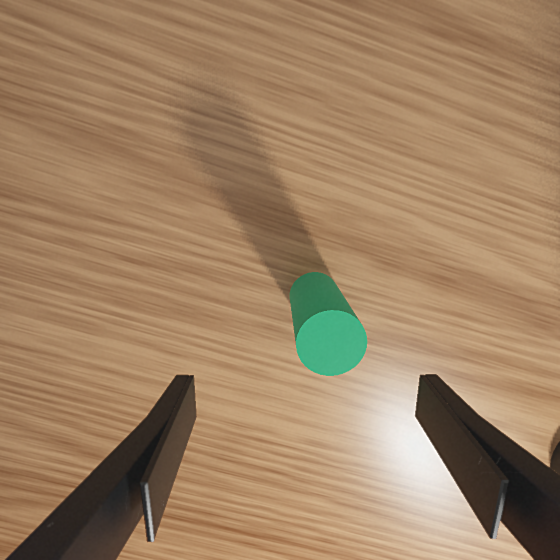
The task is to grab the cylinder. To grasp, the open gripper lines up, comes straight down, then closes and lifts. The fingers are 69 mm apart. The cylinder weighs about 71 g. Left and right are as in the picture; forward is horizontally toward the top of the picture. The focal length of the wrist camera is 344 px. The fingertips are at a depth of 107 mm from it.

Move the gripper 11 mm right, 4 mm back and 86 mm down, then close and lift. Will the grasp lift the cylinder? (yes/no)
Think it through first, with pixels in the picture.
Open fingertips: [249, 312] and [373, 312]
Their height above the table: 55 mm
Way in: clear.
The fingers overlap it by 24 mm from their tips.
Width at the pads: 37 mm
Once gripped, the pads press on it head-on.
Weight: about 71 g
Center of mass: [321, 315], 8 mm horizontally from the middle of where it's gripped
The pads can hold that.
Answer: yes

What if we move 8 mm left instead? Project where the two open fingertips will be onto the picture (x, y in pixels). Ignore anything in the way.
[170, 396] and [392, 395]

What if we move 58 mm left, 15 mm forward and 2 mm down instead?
[2, 348] and [230, 348]

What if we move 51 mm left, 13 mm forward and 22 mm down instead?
[64, 328] and [255, 329]

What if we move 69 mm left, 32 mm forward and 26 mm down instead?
[13, 276] and [206, 277]

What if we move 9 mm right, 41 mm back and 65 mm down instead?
[246, 392] and [377, 391]

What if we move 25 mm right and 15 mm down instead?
[275, 370] and [468, 370]

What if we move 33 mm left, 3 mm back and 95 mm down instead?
[176, 304] and [295, 304]

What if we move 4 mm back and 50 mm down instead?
[220, 339] and [372, 339]
